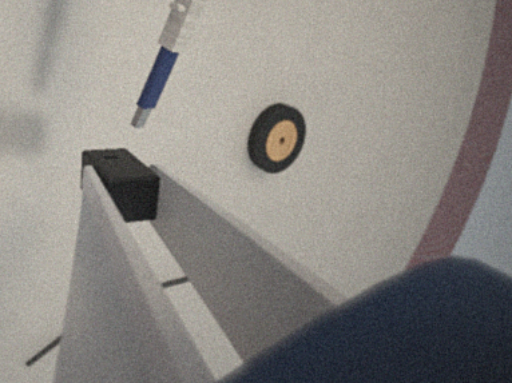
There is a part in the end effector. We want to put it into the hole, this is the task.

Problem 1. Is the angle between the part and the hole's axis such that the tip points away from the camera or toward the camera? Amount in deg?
away, 11°
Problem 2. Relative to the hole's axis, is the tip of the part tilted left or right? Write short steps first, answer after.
Tip at (136, 125)
30 mm back along its center line: (169, 51)
If it were straight, that would be at (140, 42)
The difference has a component of 28.3 px right
At about 2.88 px/mm, that's 28.3 / 2.88 = 9.8 mm
Its tail end leans asin(9.8 / 30) = 19° that way, so its tip points left
Answer: left
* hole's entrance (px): (110, 157)
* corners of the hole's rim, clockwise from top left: (101, 156), (116, 155), (119, 158), (104, 159)
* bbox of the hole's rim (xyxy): [101, 155, 119, 159]
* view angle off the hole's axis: 72°
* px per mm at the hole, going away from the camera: 0.9
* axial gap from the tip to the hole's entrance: 11.6 mm
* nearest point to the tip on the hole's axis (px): (112, 126)
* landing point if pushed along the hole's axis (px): (134, 156)
